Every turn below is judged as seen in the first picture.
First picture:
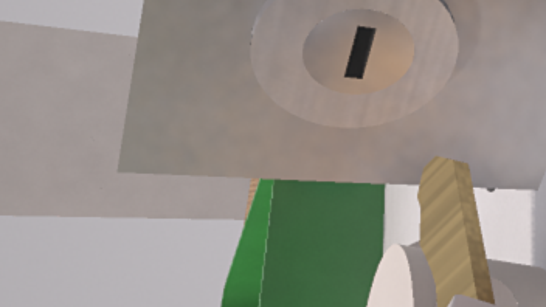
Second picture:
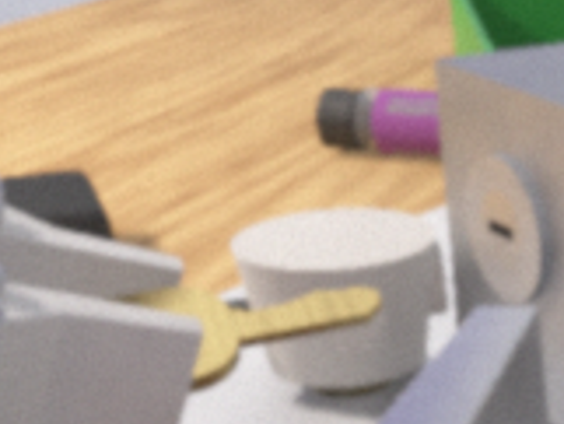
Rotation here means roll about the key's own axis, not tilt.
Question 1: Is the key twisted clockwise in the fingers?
Yes

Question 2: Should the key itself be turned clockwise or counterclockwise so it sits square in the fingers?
Counterclockwise
